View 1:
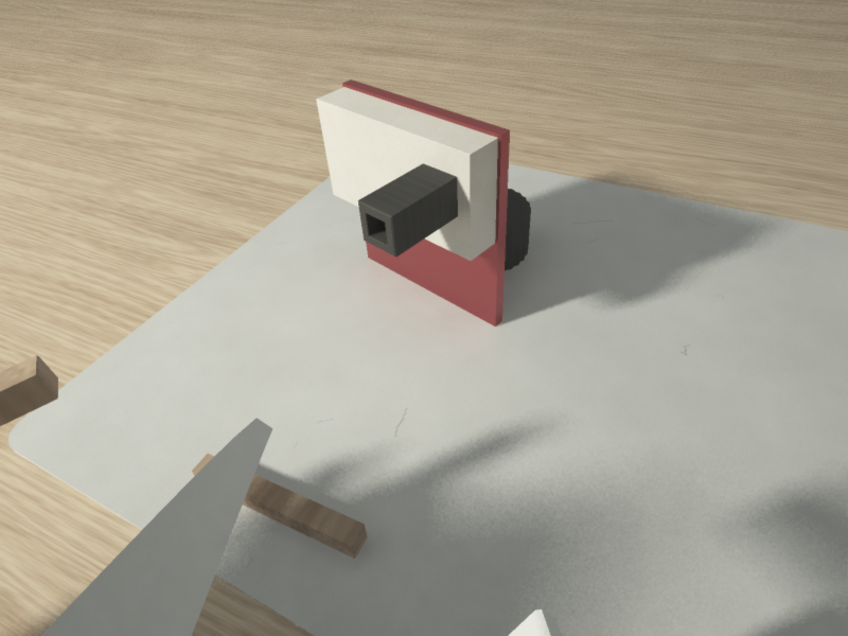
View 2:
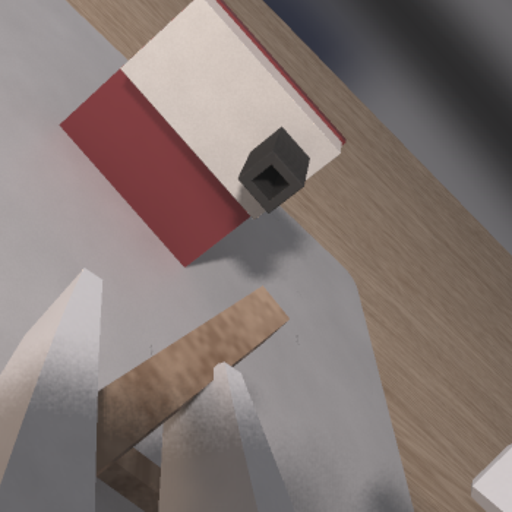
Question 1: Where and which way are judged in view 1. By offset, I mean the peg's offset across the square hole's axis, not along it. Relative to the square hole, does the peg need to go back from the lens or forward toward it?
Back from the lens, 7.5 mm.

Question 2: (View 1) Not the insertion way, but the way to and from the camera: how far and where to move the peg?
7.5 mm farther from the camera

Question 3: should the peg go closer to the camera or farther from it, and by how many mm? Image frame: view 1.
farther from the camera, 7.5 mm

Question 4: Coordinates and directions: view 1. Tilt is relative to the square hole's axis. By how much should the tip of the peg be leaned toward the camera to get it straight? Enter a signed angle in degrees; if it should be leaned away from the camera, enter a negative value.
-19.4°

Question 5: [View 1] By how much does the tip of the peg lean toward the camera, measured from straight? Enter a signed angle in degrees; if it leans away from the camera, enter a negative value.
19.4°

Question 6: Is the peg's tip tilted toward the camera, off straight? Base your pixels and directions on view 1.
Yes.

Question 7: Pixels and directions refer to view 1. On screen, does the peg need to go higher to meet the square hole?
No

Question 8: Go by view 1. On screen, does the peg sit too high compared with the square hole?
Yes

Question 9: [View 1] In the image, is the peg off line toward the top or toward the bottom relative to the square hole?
Toward the top
